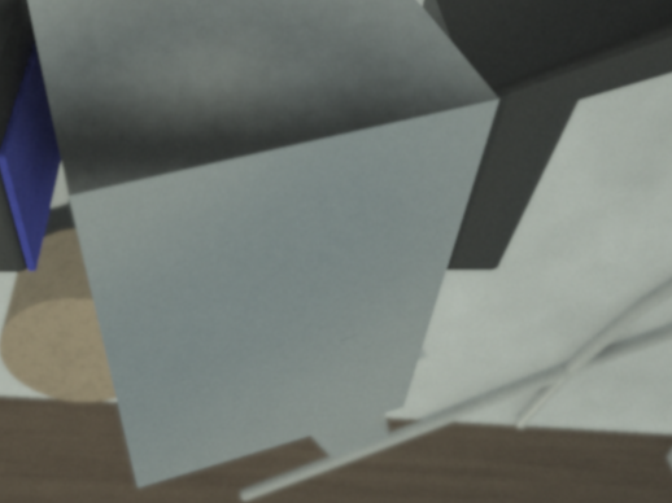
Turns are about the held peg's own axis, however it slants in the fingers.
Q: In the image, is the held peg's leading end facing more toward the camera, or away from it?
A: away
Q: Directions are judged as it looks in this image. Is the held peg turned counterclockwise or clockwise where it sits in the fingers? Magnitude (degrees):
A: 17° counterclockwise
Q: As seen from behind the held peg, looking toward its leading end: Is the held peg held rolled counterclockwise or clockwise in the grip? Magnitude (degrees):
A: 17° counterclockwise
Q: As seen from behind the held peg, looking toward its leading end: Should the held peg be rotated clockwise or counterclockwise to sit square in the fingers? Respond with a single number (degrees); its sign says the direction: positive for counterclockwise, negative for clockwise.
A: -17
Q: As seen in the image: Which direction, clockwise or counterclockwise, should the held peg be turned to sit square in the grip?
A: clockwise
